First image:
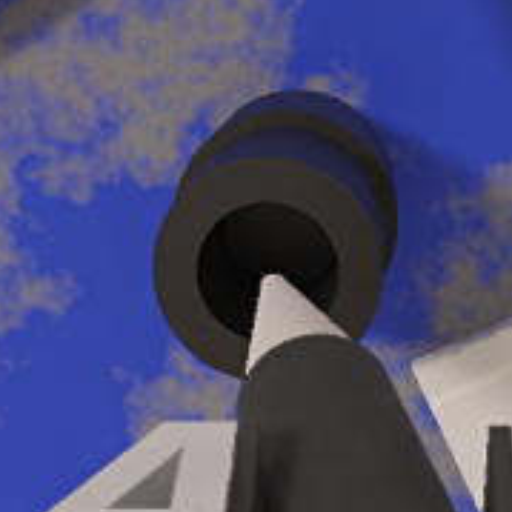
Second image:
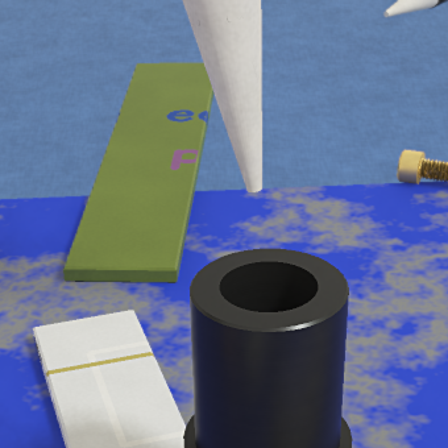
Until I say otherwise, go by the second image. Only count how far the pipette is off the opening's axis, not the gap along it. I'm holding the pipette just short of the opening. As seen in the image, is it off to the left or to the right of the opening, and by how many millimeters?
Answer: To the left, 2.1 mm
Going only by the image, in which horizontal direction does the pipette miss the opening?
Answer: Leftward
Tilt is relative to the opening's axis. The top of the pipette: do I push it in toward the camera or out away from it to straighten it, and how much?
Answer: In toward the camera, 6.4 degrees
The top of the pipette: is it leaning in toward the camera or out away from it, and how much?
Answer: Out away from the camera, 6.4 degrees
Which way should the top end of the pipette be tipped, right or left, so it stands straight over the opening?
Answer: It should be tipped right.
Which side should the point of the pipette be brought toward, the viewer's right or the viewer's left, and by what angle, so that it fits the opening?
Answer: The viewer's left, 9.2°
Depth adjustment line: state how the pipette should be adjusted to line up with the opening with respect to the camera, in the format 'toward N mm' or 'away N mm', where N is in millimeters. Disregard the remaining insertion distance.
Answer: away 2.4 mm
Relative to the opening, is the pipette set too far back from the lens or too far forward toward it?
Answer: Too far forward toward the lens, 2.4 mm.
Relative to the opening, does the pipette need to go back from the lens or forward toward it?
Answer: Back from the lens, 2.4 mm.
